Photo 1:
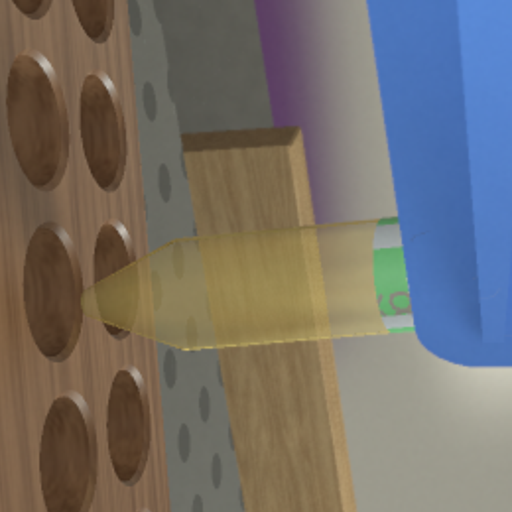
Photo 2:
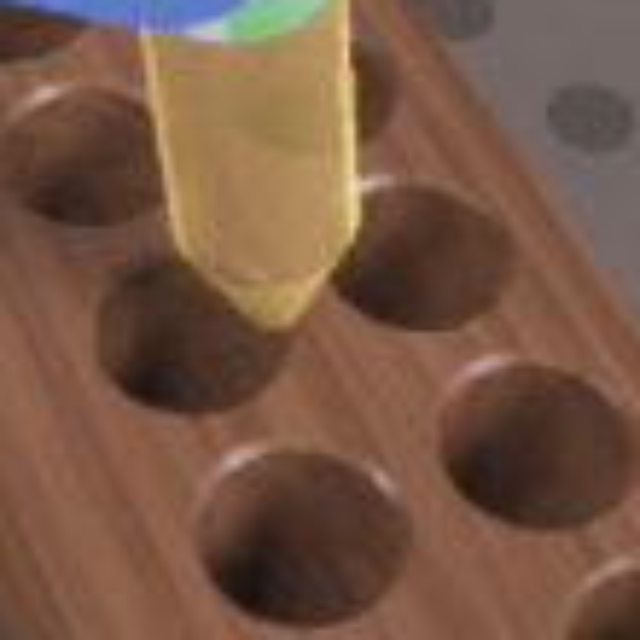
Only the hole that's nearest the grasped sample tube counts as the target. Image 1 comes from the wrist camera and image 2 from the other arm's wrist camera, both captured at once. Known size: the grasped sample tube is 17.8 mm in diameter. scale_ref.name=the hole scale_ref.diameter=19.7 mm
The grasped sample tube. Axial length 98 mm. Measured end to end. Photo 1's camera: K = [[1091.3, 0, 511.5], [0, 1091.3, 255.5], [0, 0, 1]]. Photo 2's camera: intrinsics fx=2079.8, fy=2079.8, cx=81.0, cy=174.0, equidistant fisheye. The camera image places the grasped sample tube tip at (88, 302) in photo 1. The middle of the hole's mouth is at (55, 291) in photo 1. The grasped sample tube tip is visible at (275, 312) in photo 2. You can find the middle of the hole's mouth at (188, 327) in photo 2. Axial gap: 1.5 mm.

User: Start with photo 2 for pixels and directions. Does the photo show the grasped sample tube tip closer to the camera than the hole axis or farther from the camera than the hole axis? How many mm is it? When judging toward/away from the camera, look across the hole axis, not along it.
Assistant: Farther, 1.6 mm
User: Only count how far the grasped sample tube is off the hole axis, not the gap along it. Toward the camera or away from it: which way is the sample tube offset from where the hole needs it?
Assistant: Away
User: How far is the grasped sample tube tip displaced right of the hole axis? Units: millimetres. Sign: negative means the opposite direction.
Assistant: 8.6
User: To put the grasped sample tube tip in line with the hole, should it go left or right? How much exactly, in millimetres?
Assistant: Left, 8.6 mm
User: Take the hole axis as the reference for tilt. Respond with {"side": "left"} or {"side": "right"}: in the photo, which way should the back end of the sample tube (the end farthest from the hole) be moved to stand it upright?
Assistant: {"side": "right"}
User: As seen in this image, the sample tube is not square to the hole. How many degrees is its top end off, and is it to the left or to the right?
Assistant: 7 degrees, to the left
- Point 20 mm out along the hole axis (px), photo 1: (186, 283)
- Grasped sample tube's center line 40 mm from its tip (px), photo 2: (245, 40)
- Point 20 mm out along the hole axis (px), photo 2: (194, 200)
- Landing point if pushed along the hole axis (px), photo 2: (274, 321)
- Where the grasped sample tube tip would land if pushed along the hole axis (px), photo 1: (78, 303)
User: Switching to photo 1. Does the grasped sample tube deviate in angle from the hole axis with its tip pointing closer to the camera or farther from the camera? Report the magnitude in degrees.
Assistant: Farther, 7°
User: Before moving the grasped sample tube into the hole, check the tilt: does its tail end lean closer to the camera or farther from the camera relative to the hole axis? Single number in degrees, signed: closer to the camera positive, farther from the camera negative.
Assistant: 7
